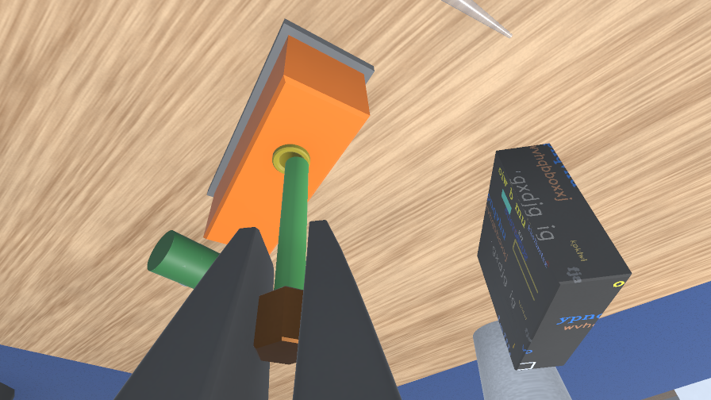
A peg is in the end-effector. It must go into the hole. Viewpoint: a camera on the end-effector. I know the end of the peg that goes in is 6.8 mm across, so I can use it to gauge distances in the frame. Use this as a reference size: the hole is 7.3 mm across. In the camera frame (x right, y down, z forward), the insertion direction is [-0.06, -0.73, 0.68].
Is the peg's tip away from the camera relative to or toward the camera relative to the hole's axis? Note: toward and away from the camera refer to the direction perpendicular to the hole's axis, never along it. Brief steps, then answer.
Tip at [297, 163], hole at [291, 162]
Gap along the axis ≈ 2.7 mm
Pushed straight in, it lands at [297, 157]
Its miss has a component of 5.3 px toward the camera
Scale that way ≈ 2.5 px/mm
Offset = 5.3 / 2.5 = 2.1 mm
Final answer: toward
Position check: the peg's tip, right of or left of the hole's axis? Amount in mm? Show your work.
Tip at [297, 163], hole at [291, 162]
Gap along the axis ≈ 2.7 mm
Pushed straight in, it lands at [297, 157]
Its miss has a component of 6.0 px right
Scale that way ≈ 3.37 px/mm
Offset = 6.0 / 3.37 = 1.8 mm
Final answer: right, 1.8 mm
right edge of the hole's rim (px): [303, 163]
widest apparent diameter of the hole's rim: 24 px
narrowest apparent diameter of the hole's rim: 18 px
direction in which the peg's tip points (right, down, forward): [-0.06, -0.73, 0.68]
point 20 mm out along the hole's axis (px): [287, 212]
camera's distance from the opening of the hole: 11.9 cm
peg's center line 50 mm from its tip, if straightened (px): [287, 325]
